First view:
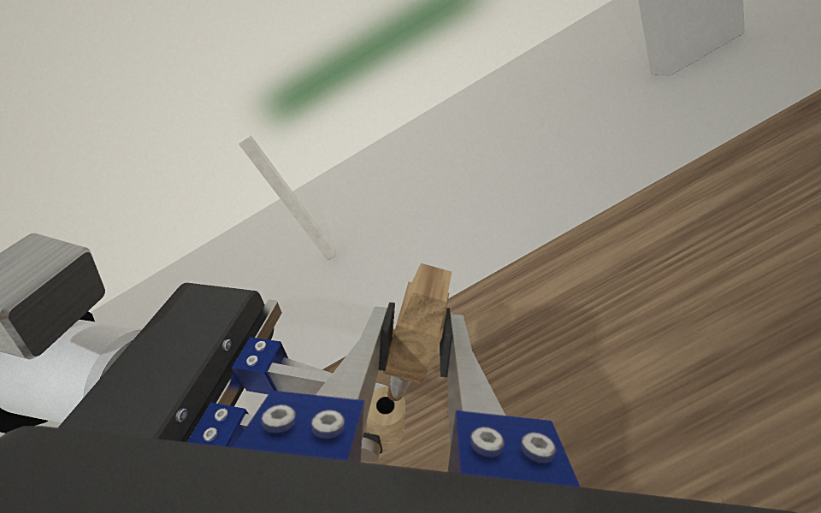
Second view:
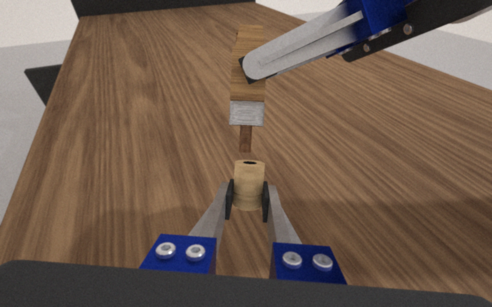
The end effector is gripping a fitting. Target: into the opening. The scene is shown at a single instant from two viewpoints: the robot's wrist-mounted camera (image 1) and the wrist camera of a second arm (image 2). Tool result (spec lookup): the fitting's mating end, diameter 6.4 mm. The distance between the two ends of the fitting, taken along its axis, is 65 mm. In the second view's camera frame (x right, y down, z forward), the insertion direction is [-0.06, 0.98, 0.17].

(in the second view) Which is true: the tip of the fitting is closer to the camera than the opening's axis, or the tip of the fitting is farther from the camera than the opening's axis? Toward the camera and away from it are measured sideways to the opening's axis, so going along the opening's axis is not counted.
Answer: Farther

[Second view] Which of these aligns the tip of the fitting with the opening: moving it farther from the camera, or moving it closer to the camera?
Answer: Closer

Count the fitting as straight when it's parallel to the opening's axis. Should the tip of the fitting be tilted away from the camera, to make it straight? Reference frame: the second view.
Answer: Yes

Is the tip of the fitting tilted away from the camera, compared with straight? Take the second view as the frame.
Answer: No
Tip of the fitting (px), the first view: (395, 393)
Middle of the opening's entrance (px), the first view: (385, 405)
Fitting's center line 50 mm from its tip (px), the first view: (421, 314)
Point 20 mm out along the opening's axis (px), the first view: (385, 378)
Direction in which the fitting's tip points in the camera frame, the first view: [-0.19, 0.71, 0.68]
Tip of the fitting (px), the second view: (244, 152)
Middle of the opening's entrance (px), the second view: (249, 162)
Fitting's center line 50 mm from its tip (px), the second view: (249, 58)
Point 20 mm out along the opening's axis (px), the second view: (252, 124)
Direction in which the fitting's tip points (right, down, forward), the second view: [-0.05, 1.00, 0.03]
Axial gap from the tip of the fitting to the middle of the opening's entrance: 4.8 mm
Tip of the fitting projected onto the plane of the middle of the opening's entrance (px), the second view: (244, 161)
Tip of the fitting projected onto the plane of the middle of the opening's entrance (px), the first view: (394, 399)

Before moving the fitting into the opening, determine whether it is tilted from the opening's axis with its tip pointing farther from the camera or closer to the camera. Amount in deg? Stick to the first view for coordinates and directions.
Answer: Farther, 1 degree
